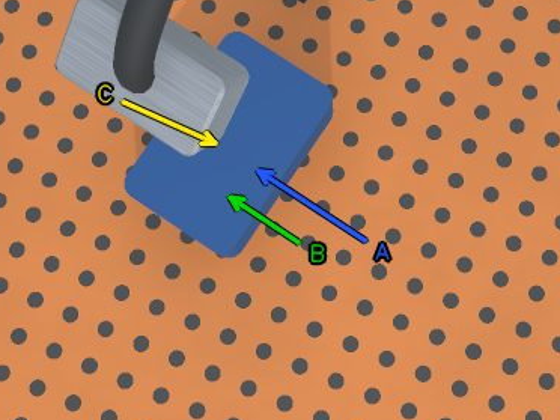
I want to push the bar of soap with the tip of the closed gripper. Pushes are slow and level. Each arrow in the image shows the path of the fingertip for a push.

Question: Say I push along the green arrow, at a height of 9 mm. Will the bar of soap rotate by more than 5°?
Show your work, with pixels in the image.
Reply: The push goes from (298, 242) to (230, 197).
In the image, it goes mostly left.
The center of mass is at (232, 146).
The push's line passes below the center of mass.
Pushing left, below the center of mass, turns it clockwise.
Answer: Yes
